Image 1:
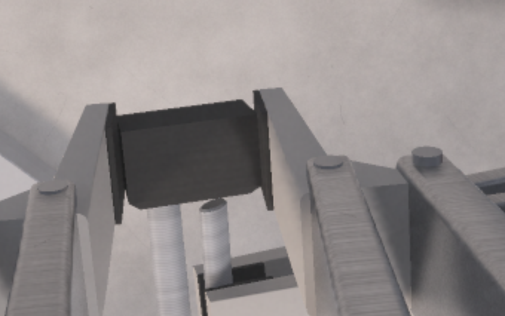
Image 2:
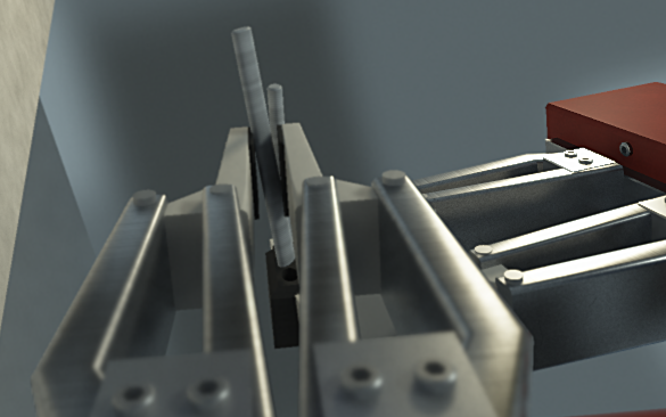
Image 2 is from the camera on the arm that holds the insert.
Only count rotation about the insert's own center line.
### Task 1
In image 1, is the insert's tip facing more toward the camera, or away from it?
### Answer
toward

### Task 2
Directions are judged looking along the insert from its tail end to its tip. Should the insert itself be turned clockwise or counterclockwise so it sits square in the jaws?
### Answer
counterclockwise
